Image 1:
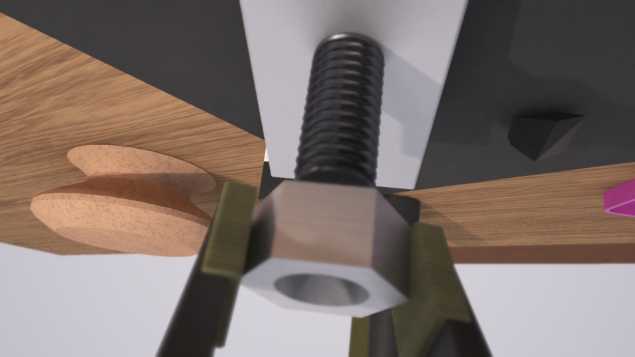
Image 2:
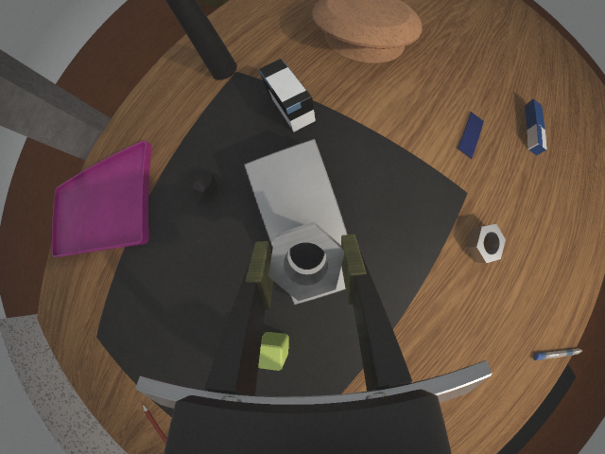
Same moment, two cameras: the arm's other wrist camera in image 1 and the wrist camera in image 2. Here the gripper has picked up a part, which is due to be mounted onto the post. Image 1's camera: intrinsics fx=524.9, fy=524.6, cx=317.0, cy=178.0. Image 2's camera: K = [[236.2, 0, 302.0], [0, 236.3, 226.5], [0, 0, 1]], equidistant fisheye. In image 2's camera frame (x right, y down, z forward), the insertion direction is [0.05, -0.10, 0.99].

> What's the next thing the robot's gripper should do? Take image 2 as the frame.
It's lined up and straight, so guide it straight on.
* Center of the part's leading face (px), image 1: [329, 218]
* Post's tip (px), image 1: [333, 190]
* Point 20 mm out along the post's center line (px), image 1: [324, 271]
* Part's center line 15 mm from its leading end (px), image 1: [322, 282]
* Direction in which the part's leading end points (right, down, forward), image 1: [0.12, -0.86, 0.50]
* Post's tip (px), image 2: [307, 253]
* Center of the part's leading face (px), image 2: [306, 256]
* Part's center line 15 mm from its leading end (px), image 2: [306, 263]
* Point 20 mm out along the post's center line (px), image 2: [305, 262]
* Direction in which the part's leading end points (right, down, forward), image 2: [0.05, -0.10, 0.99]
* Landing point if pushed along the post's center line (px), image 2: [307, 253]
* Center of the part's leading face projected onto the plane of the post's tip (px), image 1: [333, 190]
